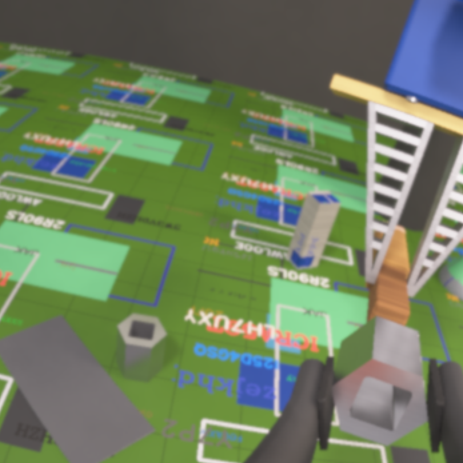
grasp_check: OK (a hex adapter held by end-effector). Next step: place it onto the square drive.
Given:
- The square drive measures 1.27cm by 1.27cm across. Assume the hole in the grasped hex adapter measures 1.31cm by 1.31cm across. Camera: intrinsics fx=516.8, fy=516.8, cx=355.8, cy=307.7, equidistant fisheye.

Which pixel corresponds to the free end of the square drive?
[387, 323]
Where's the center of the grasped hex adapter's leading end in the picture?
[382, 355]
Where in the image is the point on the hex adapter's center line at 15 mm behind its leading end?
[381, 380]
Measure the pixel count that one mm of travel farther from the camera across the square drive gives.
2.6
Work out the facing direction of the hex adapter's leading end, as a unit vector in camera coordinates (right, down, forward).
[0.07, -0.37, 0.93]
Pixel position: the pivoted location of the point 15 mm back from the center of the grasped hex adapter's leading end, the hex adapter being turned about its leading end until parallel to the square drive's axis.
[381, 380]
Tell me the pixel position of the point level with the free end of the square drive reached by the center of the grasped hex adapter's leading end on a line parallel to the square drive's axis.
[383, 320]
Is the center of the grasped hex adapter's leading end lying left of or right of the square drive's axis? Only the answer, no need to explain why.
left
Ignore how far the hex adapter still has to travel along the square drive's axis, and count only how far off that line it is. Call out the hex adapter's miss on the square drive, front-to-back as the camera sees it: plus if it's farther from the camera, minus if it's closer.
-1.1 mm
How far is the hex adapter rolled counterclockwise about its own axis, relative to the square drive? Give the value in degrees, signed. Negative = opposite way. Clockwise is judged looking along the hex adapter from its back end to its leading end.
-2
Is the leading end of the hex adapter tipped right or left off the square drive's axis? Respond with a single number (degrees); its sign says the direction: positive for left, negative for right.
-1
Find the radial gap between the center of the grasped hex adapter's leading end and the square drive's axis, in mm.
1.8
